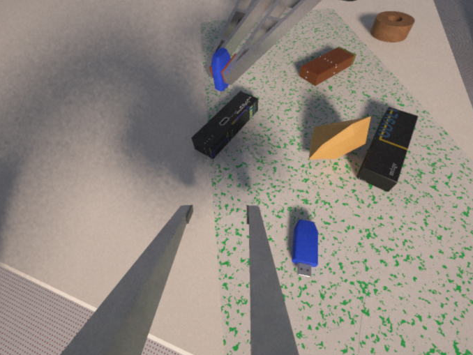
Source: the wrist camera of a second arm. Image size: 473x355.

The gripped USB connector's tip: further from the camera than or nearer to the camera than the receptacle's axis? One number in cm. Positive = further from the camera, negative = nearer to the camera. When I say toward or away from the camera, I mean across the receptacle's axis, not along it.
0.00
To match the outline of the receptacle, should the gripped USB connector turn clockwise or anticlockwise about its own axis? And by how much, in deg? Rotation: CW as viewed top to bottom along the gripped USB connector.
Can't tell exactly from this view: probably between 20° clockwise and 15° anticlockwise. I'd look again from closer, or from another side.
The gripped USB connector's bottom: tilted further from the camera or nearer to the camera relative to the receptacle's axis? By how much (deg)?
further, 6°
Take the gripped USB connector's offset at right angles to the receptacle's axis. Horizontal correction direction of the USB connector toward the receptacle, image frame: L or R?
L
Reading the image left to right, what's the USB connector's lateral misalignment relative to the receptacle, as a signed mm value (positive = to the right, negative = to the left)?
+3.0 mm
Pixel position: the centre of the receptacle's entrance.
[224, 121]
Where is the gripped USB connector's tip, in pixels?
[224, 91]
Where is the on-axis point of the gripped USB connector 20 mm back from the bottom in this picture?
[222, 70]
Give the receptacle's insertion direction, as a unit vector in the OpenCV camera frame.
[0.05, 0.61, 0.79]
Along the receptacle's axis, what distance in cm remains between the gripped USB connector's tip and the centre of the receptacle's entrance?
3.11 cm
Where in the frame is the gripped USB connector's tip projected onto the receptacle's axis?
[220, 92]
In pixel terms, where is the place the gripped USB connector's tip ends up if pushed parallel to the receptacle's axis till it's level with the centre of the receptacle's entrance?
[227, 120]
